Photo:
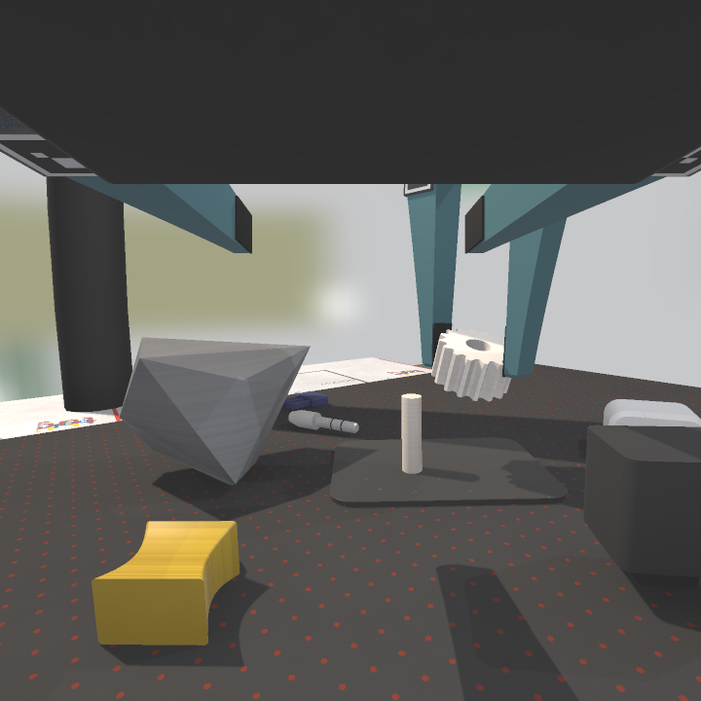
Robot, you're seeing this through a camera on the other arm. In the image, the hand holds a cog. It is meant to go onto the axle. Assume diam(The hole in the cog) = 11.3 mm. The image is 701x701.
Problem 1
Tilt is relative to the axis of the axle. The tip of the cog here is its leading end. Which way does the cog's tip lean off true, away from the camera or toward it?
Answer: Away
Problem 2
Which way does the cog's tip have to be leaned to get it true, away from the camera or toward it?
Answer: Toward
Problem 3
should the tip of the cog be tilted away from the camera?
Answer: no
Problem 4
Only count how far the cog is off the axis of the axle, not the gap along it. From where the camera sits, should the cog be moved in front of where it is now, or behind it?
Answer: in front
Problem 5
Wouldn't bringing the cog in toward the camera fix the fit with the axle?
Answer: Yes
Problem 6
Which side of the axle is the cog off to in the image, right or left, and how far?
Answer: Right, 26 mm
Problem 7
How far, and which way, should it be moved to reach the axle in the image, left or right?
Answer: 26 mm left
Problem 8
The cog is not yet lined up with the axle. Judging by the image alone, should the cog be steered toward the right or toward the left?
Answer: Toward the left
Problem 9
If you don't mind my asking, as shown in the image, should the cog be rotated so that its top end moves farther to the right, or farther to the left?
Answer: Its top end should move 12° farther to the left.
